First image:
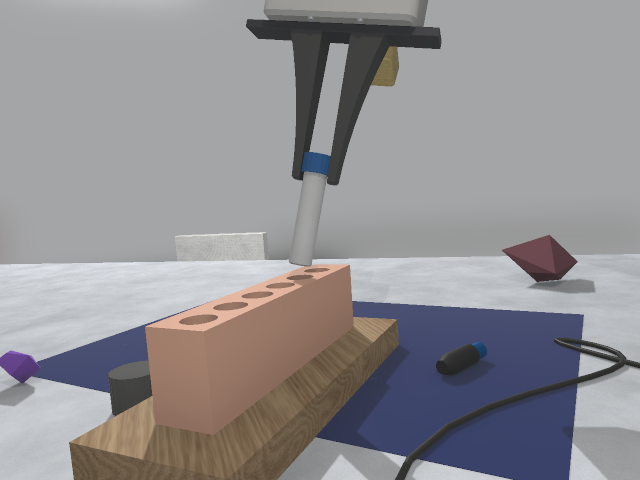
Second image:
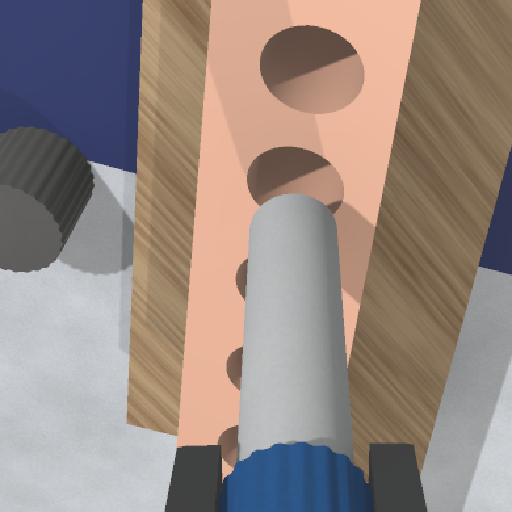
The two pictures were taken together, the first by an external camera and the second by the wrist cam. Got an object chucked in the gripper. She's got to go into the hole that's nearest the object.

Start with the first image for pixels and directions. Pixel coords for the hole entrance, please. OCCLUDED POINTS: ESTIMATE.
(299, 277)

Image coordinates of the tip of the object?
(299, 264)

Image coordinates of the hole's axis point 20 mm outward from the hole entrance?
(297, 249)

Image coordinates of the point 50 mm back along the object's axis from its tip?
(312, 193)

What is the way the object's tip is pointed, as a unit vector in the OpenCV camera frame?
[-0.17, 0.98, 0.02]

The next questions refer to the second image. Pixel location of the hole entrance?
(295, 186)

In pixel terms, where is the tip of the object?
(293, 228)

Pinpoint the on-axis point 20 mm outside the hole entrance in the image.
(273, 259)

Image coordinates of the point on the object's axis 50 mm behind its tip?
(294, 425)

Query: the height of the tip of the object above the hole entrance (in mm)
9 mm

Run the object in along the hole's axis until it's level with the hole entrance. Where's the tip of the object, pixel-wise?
(302, 195)

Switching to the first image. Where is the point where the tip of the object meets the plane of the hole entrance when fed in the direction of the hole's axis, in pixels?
(300, 277)

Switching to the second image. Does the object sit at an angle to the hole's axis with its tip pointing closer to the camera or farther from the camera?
farther

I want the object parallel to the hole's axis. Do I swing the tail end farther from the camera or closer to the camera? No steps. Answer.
farther

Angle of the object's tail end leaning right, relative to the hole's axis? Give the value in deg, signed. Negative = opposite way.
+9

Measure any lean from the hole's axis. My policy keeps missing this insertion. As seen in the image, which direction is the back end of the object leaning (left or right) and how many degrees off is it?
Right, 9 degrees

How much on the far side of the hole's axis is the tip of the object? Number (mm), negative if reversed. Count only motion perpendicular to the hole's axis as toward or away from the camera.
+2

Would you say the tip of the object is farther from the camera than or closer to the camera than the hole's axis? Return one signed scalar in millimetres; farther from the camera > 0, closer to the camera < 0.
+2

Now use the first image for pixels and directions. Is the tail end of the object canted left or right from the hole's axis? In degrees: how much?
right, 14 deg

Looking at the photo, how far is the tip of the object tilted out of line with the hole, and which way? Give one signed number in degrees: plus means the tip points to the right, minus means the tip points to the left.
-14°
